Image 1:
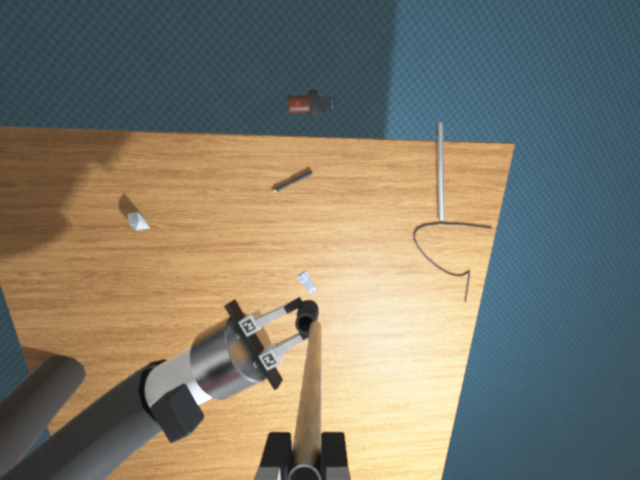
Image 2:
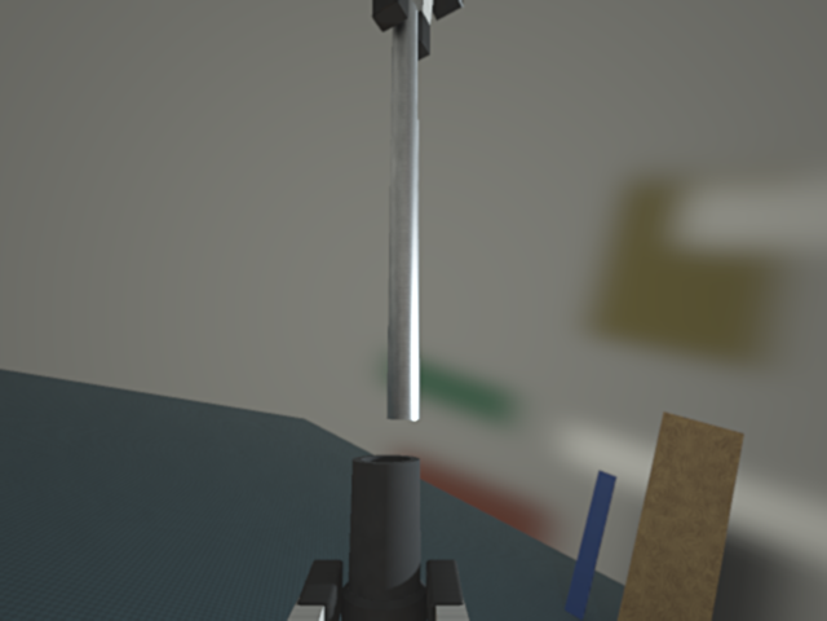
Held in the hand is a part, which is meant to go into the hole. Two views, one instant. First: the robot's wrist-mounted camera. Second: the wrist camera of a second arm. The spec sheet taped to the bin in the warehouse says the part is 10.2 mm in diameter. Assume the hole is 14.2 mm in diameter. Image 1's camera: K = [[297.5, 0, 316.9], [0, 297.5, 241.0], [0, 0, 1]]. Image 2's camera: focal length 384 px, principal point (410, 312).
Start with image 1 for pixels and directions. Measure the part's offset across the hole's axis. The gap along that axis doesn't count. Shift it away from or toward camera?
Away
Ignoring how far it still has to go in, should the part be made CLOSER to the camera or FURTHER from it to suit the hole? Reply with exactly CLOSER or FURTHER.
FURTHER
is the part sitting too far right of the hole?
yes
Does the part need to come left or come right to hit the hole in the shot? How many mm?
Left, 9.3 mm
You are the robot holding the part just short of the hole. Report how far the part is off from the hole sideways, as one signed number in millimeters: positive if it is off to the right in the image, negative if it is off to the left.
+9.3 mm
